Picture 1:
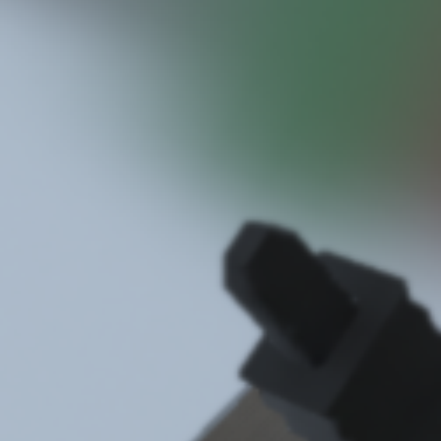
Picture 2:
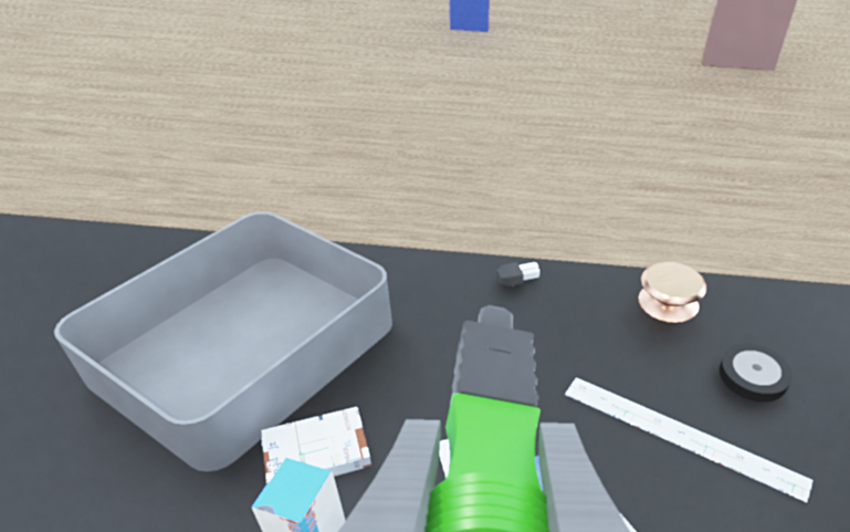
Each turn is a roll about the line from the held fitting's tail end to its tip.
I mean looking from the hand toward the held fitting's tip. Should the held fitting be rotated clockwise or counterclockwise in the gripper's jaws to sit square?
Counterclockwise
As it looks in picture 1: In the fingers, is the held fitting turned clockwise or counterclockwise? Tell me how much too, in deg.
11° counterclockwise
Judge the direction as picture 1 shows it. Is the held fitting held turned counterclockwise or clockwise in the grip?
Counterclockwise
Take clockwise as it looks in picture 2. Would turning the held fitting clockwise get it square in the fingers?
No
